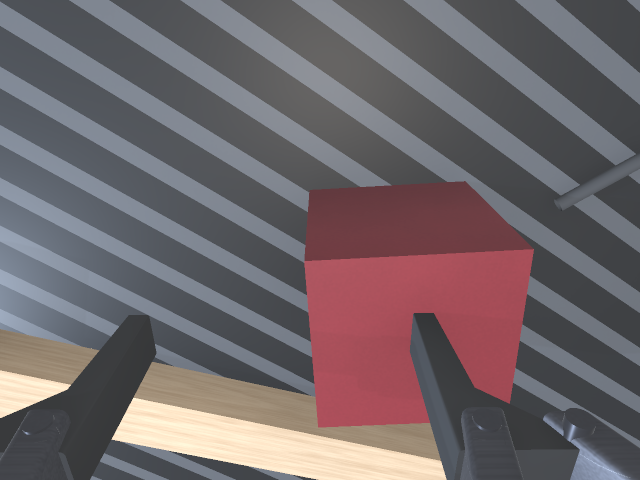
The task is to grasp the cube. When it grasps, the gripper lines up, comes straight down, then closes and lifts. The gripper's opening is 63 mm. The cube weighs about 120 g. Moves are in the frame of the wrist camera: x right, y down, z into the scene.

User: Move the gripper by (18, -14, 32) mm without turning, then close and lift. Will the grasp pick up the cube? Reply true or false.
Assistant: false

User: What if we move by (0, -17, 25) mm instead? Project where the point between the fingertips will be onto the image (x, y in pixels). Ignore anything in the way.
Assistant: (289, 259)

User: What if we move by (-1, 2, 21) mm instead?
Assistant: (284, 326)
